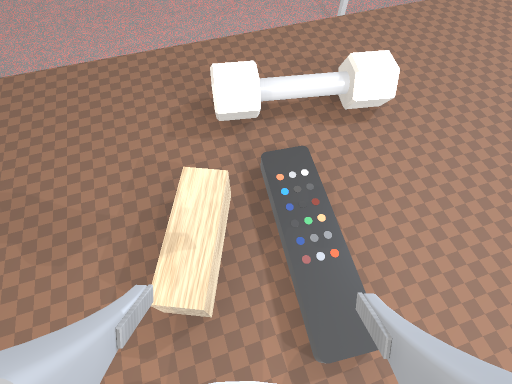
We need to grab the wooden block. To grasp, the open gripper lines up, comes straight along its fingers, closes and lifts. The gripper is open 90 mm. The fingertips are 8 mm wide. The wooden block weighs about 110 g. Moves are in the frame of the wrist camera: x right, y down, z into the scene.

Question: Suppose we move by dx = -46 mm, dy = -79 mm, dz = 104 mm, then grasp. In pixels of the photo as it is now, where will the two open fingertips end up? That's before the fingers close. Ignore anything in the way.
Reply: [143, 150] and [254, 153]

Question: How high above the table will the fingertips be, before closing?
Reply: 59 mm

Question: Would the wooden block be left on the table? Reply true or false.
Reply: true
